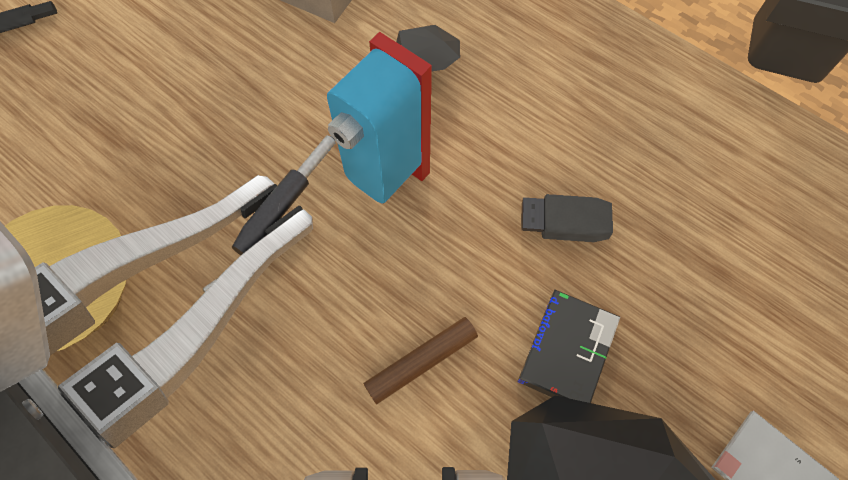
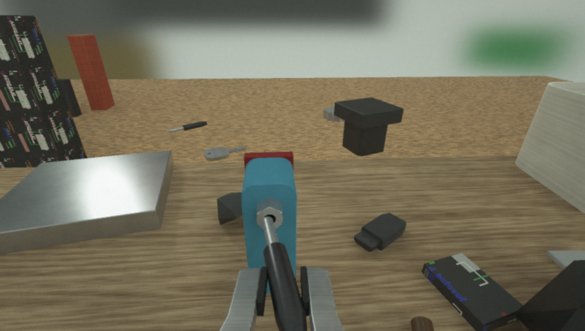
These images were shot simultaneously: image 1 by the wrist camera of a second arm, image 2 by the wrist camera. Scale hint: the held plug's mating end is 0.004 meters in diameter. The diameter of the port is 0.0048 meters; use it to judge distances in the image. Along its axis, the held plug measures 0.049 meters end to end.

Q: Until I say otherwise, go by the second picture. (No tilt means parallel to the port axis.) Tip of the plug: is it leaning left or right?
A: Left.

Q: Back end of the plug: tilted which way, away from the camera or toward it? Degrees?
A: Toward the camera, 5°

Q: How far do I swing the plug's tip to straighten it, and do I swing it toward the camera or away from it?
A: 5°, toward the camera

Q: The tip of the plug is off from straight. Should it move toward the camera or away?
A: toward

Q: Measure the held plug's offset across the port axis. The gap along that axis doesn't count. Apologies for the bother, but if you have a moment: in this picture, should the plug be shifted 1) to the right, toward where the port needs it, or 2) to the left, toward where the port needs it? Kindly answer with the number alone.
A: 1

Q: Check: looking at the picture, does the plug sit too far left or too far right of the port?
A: Too far left

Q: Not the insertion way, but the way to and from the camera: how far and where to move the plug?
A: 2 mm farther from the camera

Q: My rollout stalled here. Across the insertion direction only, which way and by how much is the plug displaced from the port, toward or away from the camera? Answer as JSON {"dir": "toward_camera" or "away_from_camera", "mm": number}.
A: {"dir": "toward_camera", "mm": 2}

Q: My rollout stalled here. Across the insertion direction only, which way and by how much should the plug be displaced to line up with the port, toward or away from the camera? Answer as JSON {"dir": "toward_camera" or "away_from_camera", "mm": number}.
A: {"dir": "away_from_camera", "mm": 2}
